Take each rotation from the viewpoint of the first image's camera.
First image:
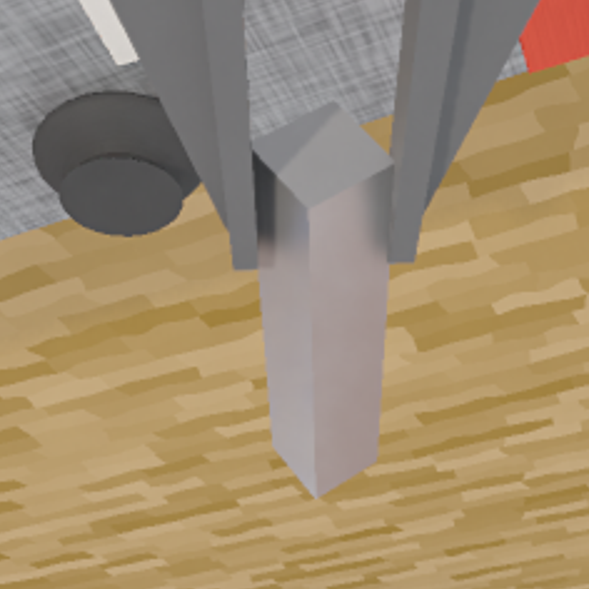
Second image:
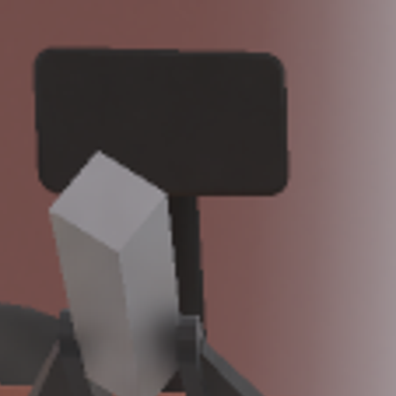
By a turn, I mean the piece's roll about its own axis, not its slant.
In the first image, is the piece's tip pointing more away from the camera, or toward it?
away
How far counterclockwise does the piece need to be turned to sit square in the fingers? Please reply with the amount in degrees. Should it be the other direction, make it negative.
-32
